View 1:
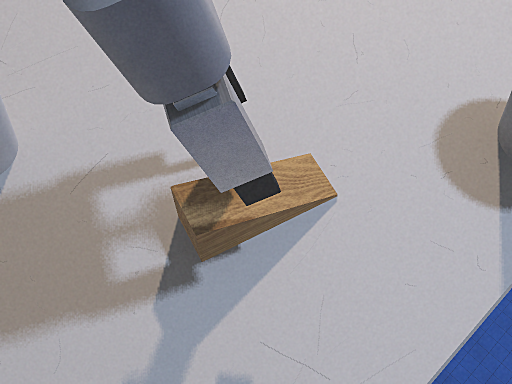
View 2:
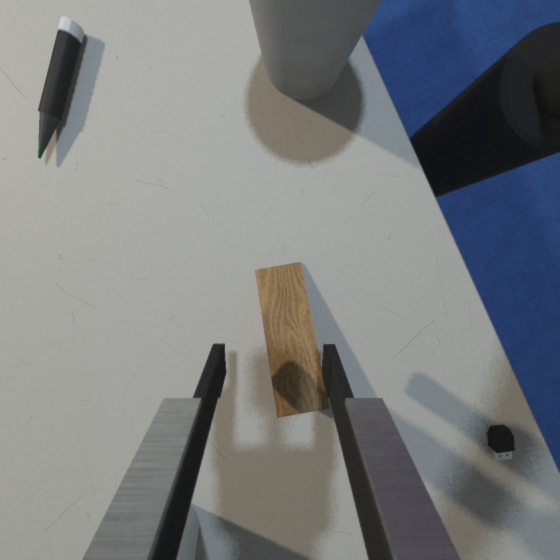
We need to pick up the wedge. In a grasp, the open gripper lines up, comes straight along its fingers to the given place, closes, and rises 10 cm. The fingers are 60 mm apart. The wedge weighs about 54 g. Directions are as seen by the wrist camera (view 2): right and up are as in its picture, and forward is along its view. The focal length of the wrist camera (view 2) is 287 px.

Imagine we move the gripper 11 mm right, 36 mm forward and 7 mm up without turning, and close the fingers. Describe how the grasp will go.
It's held firmly, and lifts cleanly.

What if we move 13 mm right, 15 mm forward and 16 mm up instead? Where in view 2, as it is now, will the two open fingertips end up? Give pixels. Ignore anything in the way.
(248, 328) and (337, 329)

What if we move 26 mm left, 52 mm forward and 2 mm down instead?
(205, 343) and (280, 343)

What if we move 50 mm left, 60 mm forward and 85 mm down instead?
(178, 440) and (251, 440)

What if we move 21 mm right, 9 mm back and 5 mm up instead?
(257, 353) and (359, 353)
